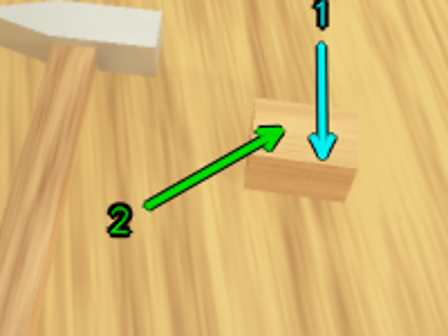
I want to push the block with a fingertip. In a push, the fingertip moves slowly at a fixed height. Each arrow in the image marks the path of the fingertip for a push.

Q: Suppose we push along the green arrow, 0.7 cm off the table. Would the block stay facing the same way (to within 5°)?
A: No.
